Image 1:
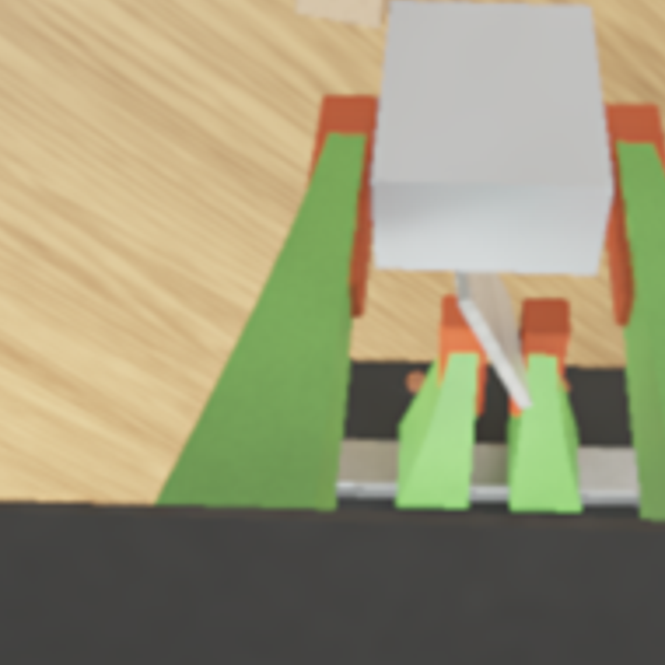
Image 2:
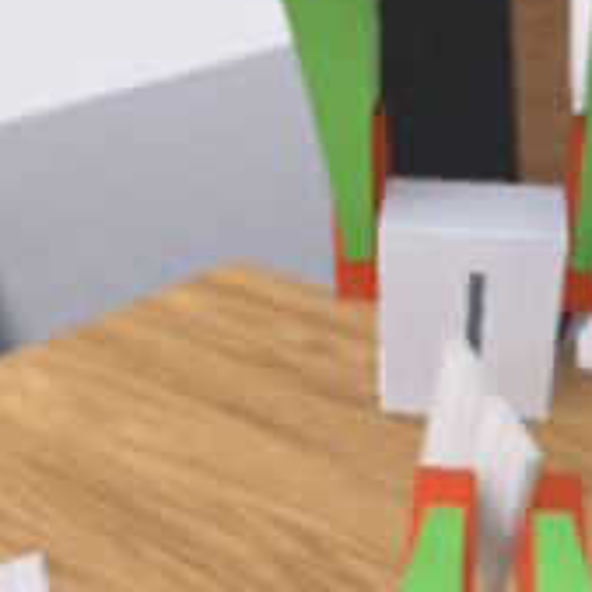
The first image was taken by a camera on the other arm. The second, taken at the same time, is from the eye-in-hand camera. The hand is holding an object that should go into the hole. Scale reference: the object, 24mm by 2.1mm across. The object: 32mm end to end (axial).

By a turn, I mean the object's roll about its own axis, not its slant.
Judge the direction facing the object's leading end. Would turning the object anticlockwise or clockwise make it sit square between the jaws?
Clockwise
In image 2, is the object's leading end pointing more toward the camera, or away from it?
Away
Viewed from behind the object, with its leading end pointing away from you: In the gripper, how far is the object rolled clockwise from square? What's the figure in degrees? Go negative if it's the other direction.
8
